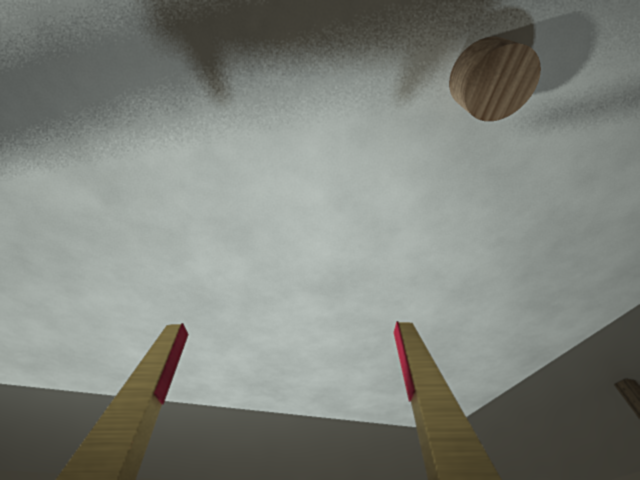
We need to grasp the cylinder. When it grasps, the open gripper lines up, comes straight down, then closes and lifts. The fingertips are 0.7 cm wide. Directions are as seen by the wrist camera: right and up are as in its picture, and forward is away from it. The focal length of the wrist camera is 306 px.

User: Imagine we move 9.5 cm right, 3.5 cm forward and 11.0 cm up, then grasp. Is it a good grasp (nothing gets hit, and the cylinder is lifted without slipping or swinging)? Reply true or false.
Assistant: true

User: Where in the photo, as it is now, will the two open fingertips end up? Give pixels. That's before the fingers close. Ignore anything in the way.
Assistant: (412, 81) and (571, 81)

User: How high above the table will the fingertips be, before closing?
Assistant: 1.3 cm

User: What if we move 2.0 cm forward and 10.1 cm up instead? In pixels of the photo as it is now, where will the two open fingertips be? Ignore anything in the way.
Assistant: (206, 85) and (383, 85)

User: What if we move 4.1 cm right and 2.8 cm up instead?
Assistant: (296, 253) and (504, 251)

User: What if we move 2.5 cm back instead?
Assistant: (148, 353) and (415, 351)

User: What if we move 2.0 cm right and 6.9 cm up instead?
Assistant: (240, 145) and (448, 144)
